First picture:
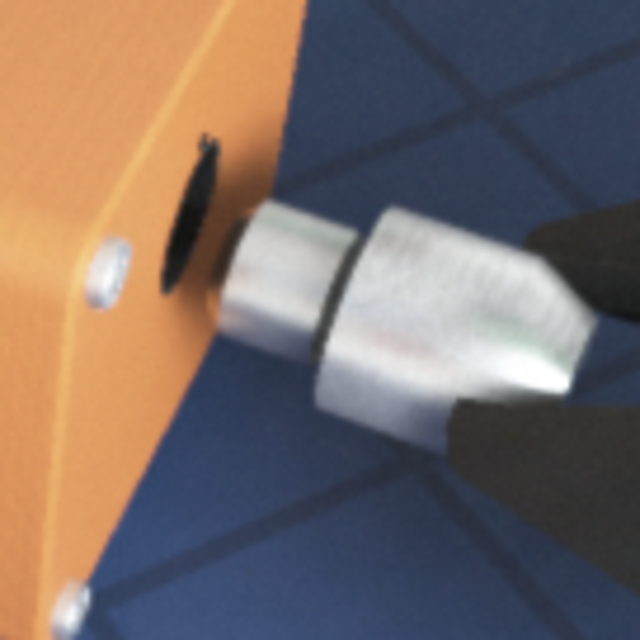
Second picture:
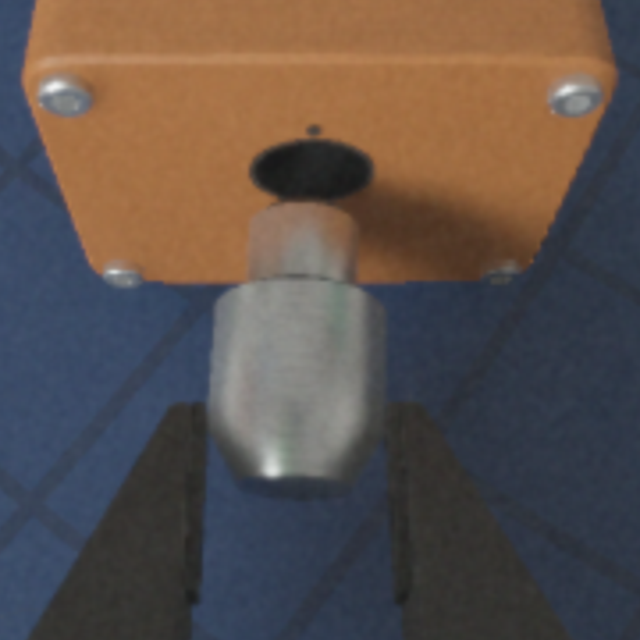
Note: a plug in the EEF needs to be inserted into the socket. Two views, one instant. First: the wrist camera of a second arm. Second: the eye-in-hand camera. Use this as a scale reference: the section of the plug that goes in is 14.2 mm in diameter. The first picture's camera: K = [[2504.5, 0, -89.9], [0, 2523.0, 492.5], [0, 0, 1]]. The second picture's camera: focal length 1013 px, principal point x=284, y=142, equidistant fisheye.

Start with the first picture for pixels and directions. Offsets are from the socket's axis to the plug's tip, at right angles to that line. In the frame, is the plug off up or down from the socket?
down
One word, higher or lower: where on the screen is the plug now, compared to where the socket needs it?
lower
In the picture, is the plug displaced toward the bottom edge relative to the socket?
Yes
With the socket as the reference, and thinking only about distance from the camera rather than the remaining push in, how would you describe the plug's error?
Further from the camera than the target
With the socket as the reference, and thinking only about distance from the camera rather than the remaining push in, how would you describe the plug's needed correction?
Closer to the camera
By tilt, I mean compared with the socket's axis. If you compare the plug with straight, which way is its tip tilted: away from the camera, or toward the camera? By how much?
Away from the camera, 2 degrees
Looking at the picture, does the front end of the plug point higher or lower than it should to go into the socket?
higher
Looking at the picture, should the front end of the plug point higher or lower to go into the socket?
lower
